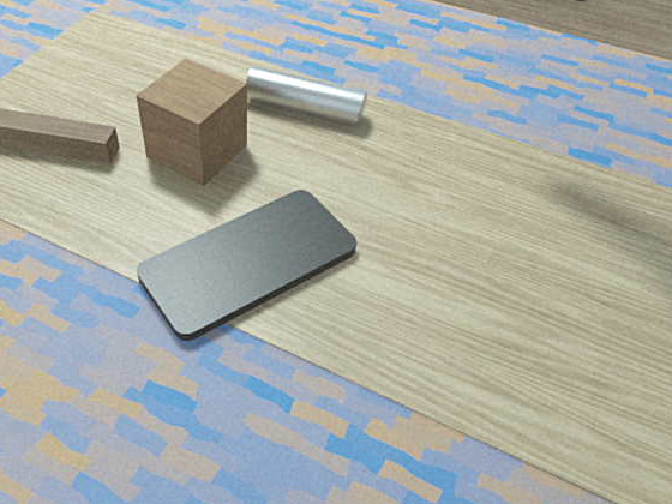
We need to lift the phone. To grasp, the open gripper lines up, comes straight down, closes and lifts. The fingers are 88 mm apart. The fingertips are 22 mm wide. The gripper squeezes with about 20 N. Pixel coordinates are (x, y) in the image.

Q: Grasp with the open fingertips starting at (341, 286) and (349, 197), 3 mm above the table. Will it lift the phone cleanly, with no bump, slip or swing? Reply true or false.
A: false
